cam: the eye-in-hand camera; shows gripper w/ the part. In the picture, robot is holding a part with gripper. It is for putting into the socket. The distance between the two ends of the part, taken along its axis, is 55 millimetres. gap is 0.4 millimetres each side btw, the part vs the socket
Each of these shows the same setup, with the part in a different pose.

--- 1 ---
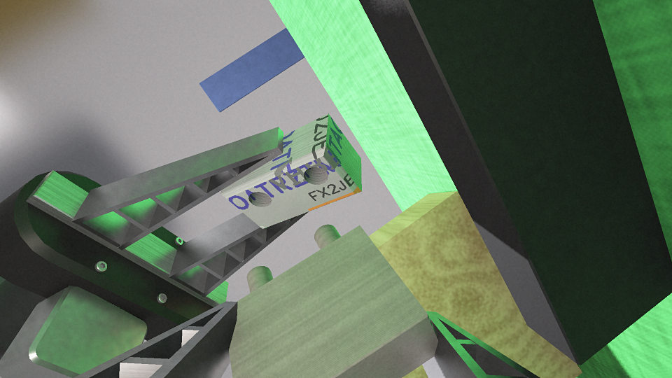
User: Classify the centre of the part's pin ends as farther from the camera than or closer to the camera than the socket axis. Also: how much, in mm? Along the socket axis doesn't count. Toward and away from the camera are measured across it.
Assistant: 6 mm farther
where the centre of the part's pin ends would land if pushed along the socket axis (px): (299, 200)

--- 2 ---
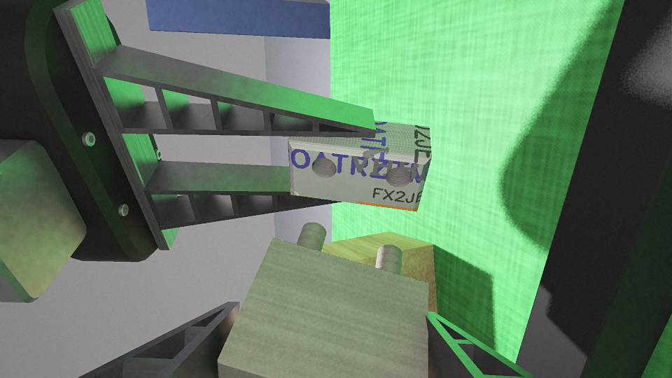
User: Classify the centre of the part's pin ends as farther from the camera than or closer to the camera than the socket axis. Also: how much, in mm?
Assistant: 15 mm farther
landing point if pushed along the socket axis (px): (358, 201)

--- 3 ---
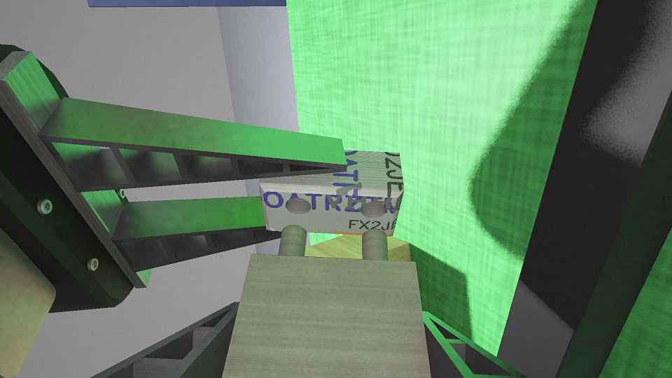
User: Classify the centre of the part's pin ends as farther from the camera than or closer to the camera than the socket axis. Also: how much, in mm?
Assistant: 0 mm
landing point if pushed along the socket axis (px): (335, 208)

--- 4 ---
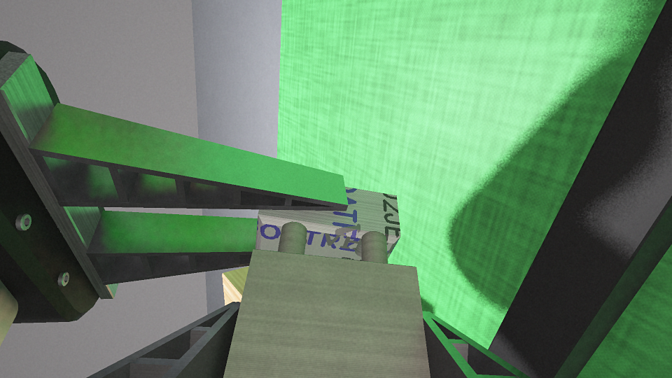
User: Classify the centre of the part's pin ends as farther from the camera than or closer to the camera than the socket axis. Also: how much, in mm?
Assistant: 11 mm closer
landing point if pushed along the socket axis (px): (334, 228)

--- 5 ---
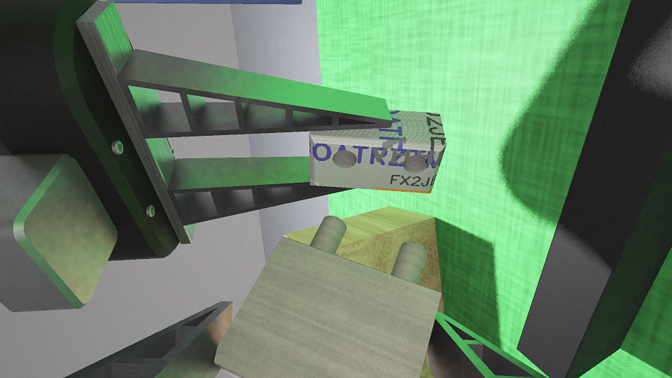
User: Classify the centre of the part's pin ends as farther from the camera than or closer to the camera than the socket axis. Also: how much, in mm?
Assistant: 3 mm farther
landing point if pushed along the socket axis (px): (373, 166)

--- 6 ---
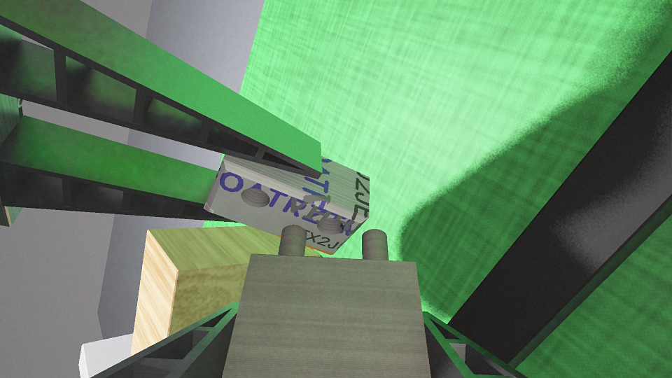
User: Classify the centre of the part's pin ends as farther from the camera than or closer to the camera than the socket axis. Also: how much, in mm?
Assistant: 5 mm farther
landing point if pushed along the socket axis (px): (335, 228)

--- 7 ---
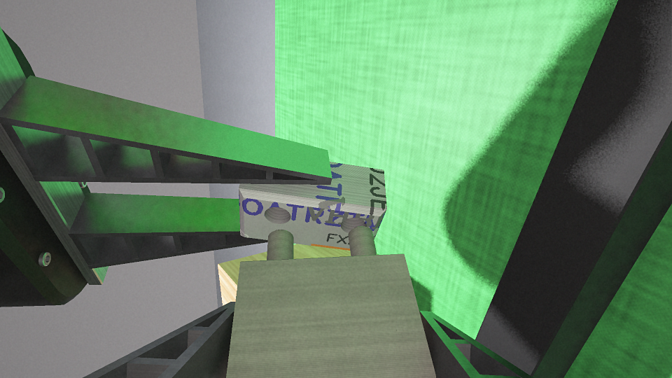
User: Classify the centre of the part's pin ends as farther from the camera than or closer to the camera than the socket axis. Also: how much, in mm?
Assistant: 0 mm
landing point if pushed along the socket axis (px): (322, 220)
